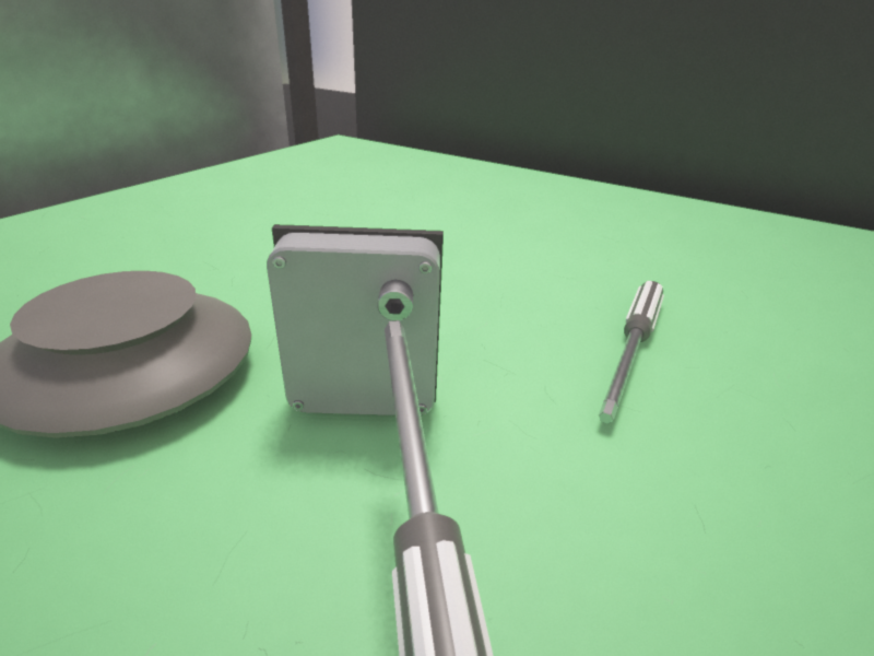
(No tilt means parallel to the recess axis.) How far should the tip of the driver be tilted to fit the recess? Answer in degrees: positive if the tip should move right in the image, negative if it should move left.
+9°

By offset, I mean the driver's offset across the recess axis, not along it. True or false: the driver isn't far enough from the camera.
False

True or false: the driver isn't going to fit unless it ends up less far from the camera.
True

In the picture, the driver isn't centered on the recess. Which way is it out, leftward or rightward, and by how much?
Rightward, 0.9 mm

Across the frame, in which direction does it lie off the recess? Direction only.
right
